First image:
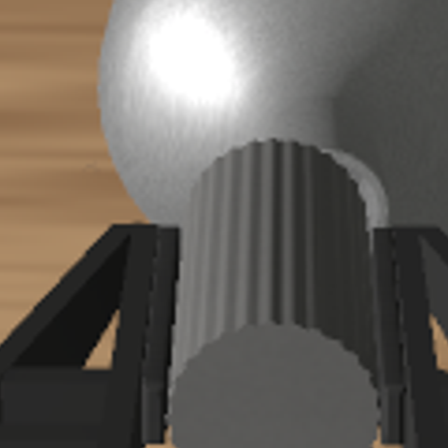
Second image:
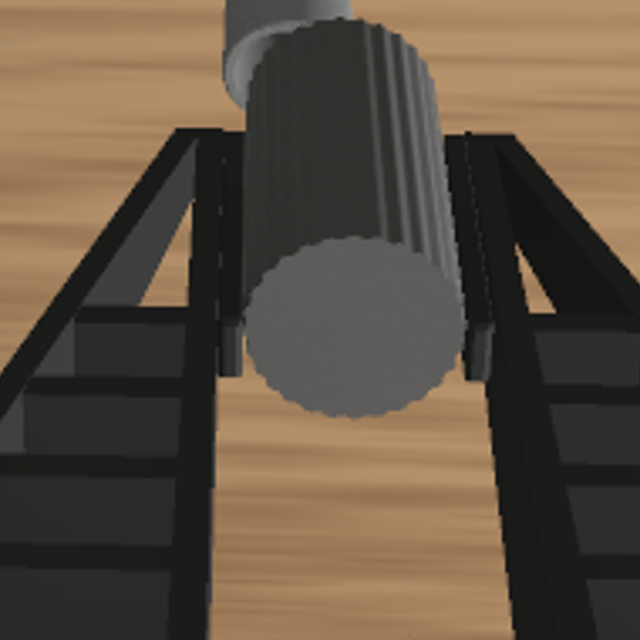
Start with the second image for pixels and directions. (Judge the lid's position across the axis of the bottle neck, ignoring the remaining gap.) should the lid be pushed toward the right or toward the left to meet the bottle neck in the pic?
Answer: toward the left
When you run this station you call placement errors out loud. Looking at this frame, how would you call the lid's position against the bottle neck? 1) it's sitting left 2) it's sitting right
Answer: 2
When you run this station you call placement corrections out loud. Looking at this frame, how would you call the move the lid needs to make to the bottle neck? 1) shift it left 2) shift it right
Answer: 1
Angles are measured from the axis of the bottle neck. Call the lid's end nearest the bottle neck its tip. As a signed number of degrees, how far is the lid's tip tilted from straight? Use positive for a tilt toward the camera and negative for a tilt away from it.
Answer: -9°
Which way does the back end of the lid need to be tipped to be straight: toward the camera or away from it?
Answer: The back end needs to be tipped away from the camera.
